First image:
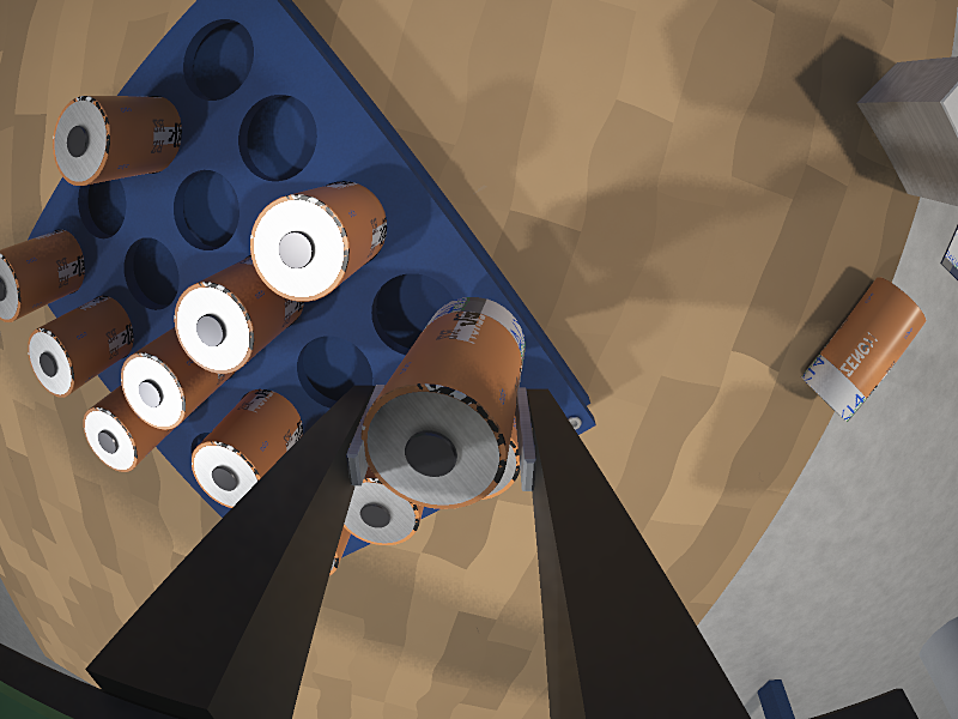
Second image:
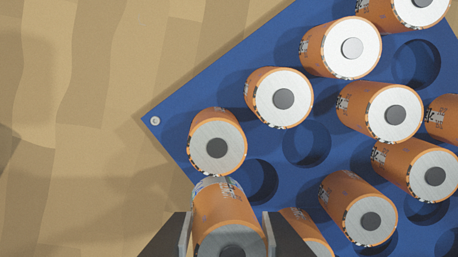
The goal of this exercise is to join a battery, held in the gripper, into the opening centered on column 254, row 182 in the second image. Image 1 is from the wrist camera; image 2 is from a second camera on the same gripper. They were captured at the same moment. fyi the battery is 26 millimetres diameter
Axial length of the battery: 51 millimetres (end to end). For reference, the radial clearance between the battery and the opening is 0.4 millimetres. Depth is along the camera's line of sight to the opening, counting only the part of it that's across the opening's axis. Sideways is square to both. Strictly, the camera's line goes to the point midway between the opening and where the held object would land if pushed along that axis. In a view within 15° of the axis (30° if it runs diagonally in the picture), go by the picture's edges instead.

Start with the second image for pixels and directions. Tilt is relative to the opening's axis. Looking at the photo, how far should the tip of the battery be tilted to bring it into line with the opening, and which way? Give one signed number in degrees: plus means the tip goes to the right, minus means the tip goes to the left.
3.9°
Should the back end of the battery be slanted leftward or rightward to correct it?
It should be slanted leftward.
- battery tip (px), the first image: [474, 345]
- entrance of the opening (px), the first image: [414, 316]
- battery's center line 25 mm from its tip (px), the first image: [457, 388]
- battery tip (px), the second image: [217, 200]
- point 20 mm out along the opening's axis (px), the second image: [259, 196]
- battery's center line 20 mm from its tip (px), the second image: [222, 218]
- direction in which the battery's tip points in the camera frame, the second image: [-0.12, -0.18, 0.98]
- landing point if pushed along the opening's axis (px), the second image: [216, 184]
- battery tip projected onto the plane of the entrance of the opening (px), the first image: [480, 316]
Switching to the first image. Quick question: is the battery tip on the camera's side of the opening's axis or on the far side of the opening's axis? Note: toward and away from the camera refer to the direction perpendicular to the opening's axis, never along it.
camera's side
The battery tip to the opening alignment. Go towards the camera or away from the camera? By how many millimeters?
8.1 mm away
